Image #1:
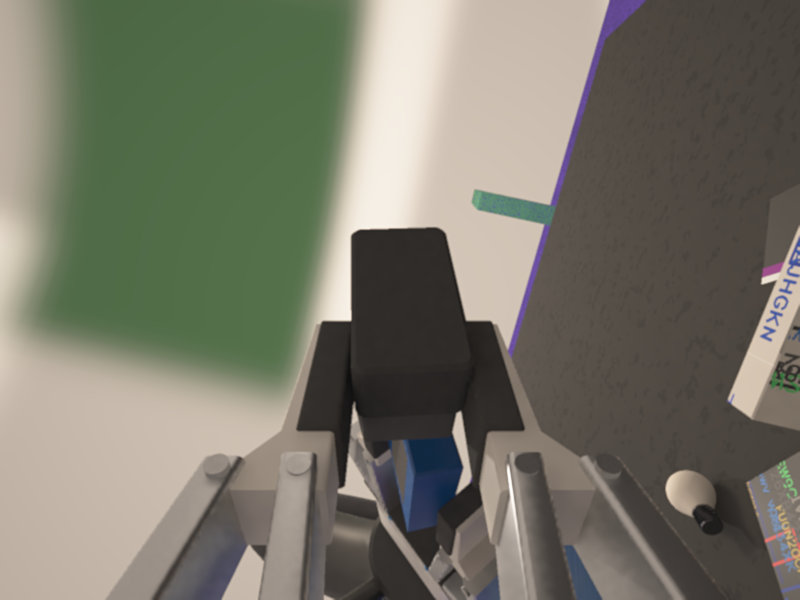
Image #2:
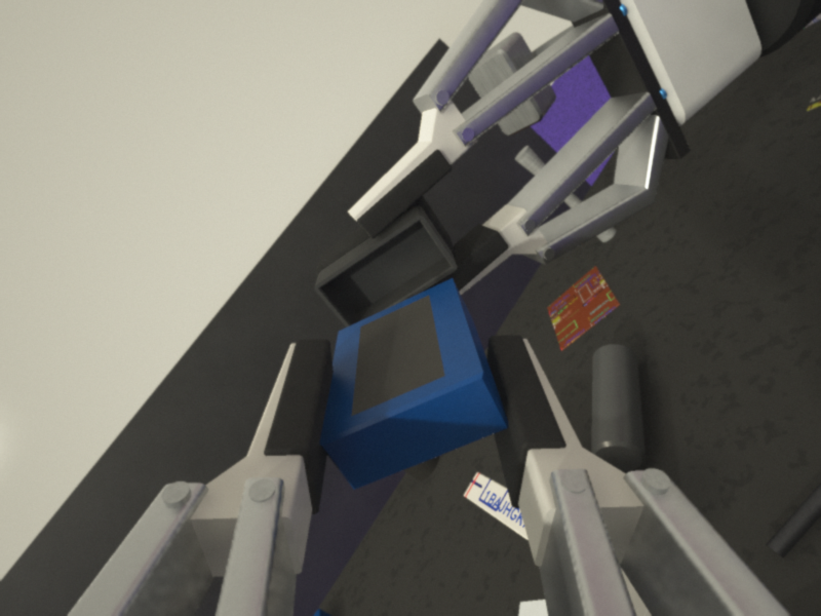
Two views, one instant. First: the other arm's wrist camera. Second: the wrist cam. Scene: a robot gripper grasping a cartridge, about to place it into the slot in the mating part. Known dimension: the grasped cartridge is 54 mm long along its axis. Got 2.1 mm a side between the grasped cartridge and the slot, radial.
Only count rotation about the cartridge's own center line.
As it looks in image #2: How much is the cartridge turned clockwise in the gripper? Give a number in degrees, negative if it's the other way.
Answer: -26
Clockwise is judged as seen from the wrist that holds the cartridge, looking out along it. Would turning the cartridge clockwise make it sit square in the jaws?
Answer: yes
